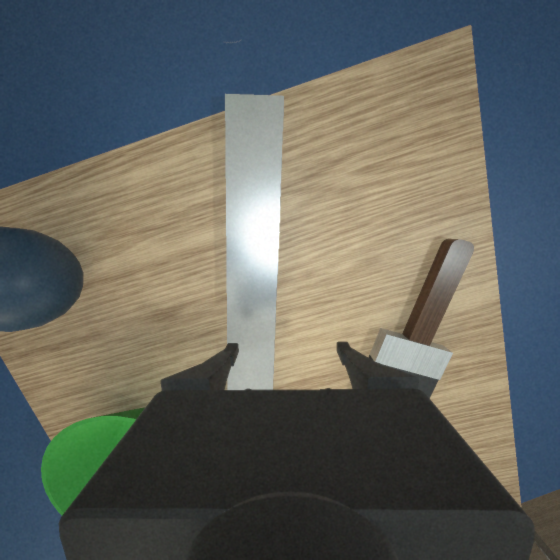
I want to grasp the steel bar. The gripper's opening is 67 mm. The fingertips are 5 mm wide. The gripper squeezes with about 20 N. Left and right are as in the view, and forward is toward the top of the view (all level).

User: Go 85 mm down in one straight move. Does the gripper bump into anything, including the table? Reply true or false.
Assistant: true
